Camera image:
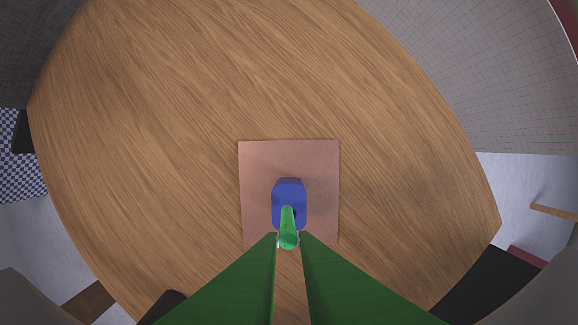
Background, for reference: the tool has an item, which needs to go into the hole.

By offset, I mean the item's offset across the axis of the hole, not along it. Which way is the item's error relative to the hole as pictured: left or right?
Left
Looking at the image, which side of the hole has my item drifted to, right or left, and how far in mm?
Left, 2.6 mm
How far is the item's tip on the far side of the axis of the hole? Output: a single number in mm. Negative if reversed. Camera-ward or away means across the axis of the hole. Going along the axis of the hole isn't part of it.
-8.3
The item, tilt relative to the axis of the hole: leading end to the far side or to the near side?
Far side
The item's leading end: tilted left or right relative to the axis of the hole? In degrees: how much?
1 deg left
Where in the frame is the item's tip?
(286, 210)
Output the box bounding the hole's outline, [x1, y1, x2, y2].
[282, 208, 296, 221]
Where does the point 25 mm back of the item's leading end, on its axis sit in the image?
(287, 217)
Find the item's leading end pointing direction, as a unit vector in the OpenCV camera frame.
[-0.02, 0.01, 1.00]
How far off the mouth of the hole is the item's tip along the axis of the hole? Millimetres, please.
Unclear at this size: probably 0 to 15 mm. A closer look would help.
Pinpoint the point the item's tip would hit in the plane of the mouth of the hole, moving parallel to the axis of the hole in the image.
(287, 207)
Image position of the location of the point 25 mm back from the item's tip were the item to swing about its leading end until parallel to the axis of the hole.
(286, 218)
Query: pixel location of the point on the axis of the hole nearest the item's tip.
(289, 218)
